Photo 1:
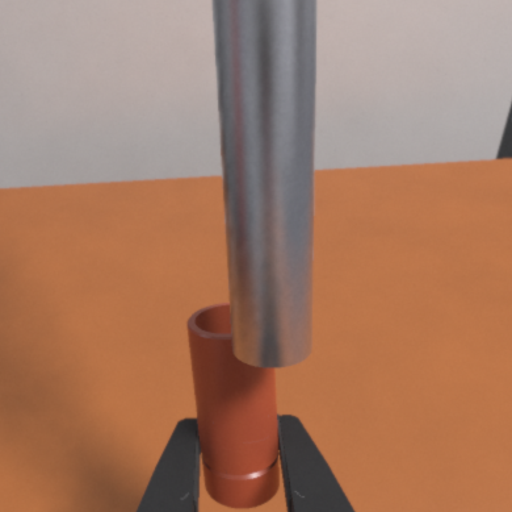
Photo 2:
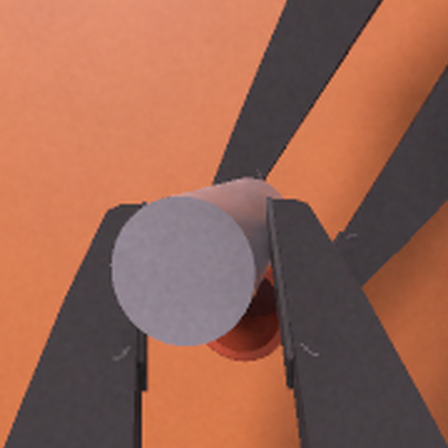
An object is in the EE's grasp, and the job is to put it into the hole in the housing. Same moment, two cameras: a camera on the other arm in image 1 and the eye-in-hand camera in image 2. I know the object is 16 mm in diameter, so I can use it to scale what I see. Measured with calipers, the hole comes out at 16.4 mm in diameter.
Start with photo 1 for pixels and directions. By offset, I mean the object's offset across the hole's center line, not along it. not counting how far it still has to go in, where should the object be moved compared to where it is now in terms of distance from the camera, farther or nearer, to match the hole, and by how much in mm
farther, 16 mm

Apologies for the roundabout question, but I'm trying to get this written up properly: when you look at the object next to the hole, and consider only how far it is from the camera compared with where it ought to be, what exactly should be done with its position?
Move it farther from the camera

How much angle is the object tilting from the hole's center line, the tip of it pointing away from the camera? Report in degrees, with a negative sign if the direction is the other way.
1.9

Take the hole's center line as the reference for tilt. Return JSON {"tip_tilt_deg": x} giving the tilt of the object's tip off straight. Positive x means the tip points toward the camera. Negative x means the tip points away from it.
{"tip_tilt_deg": -1.9}

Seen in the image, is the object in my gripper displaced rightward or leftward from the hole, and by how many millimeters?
Rightward, 9 mm
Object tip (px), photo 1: [271, 347]
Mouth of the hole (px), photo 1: [229, 318]
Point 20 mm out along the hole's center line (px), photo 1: [222, 235]
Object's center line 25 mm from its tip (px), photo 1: [268, 228]
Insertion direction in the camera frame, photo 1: [0.11, 0.92, 0.38]
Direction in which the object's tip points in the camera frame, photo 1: [0.09, 0.91, 0.41]
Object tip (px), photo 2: [249, 218]
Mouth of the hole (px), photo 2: [241, 309]
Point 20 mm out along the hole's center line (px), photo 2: [231, 330]
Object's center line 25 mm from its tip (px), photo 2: [238, 226]
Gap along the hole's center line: 0 mm
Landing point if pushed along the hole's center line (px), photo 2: [249, 217]
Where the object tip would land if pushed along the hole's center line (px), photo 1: [271, 348]
